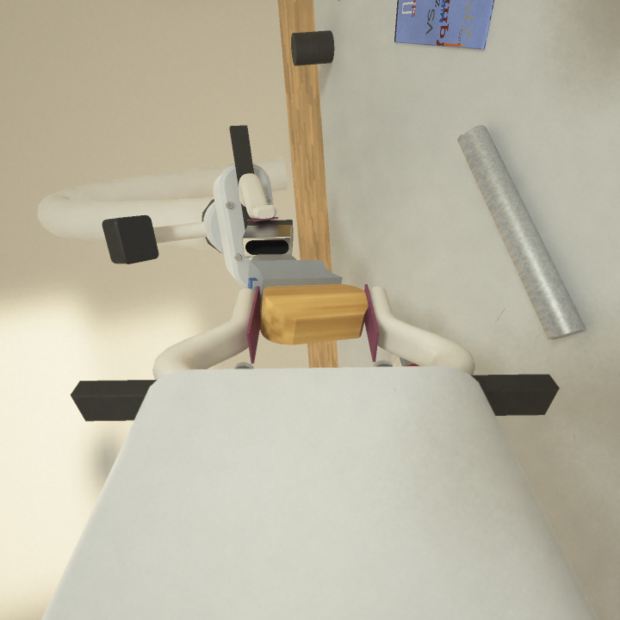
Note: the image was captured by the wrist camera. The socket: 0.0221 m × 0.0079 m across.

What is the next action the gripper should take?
Swing the grasped fitting's rear end 21° left and 7° to the far side, pivoting on its tip. Twist it 10° counterclockwise, as seen from its rear end. Move the grasped fitting 4 mm left and 1 mm to the far side. Then slide it straight in.

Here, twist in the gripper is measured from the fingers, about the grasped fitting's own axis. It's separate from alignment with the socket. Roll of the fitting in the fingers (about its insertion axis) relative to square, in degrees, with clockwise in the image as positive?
10°

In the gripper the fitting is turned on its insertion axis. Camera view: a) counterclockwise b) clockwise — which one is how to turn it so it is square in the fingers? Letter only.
a
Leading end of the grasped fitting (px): (272, 261)
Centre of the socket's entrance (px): (267, 247)
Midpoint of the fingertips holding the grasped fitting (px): (312, 299)
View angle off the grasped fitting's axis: 28°
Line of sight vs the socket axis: 22°
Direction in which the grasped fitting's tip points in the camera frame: [-0.38, -0.46, 0.80]
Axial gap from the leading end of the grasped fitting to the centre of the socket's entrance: 18 mm
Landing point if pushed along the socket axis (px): (275, 247)
